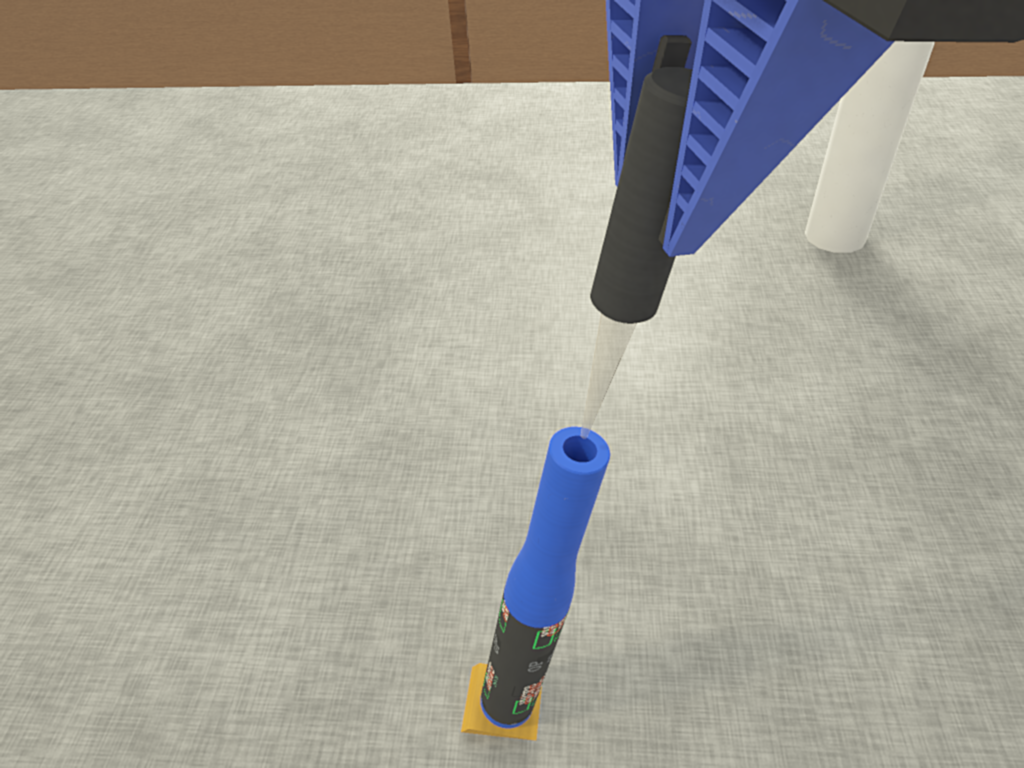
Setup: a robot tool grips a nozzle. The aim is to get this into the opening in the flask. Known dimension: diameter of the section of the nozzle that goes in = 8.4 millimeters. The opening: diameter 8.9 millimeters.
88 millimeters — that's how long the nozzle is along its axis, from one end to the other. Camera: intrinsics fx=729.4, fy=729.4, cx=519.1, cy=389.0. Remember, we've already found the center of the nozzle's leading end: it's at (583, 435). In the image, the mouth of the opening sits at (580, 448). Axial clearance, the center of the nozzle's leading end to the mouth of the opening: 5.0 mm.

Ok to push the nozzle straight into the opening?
Yes. It's lined up and straight, so slide it straight in.
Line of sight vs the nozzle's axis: 43°
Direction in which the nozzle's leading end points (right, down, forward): [-0.13, 0.69, 0.71]
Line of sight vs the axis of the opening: 42°
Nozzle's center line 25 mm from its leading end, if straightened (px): (605, 362)
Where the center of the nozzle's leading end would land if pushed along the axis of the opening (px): (580, 448)
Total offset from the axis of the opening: 0.0 mm
